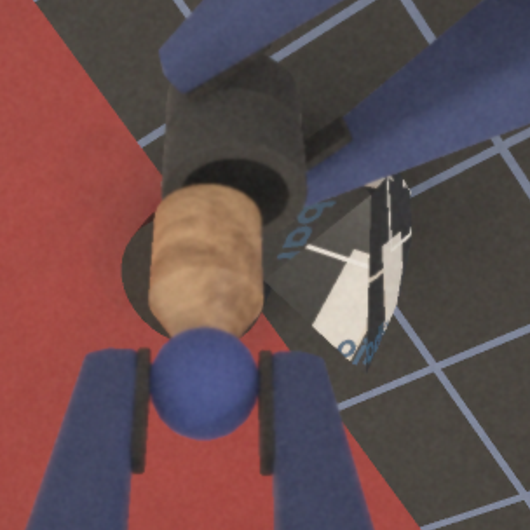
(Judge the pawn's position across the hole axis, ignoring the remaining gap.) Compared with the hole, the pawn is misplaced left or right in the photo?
Left

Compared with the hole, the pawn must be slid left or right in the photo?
Right

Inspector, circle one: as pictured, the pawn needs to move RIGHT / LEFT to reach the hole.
Right

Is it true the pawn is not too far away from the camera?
No
